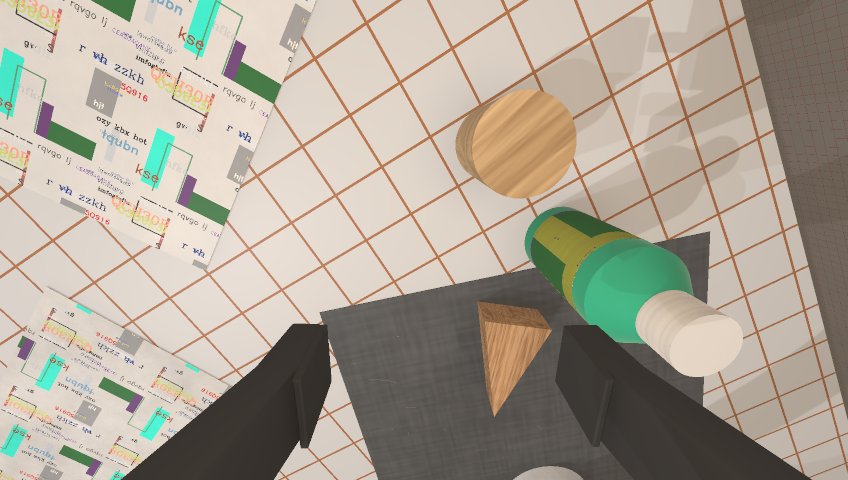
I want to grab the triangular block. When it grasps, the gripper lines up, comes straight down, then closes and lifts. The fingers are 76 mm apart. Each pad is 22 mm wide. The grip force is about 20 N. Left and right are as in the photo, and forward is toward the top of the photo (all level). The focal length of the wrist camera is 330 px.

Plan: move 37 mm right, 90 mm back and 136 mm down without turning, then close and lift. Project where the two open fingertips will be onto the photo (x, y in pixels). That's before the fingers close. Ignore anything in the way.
[428, 343] and [522, 343]

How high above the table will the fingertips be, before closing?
17 mm

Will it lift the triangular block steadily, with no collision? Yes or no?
No

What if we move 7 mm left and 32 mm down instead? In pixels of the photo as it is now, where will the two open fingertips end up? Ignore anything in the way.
[331, 305] and [511, 306]

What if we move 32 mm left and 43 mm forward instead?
[205, 225] and [467, 228]

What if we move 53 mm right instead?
[491, 351] and [715, 351]

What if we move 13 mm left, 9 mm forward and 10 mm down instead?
[298, 315] and [514, 316]

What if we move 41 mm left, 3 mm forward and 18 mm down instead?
[232, 318] and [435, 318]

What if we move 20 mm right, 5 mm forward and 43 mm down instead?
[396, 283] and [563, 284]

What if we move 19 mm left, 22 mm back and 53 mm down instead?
[322, 325] and [473, 325]
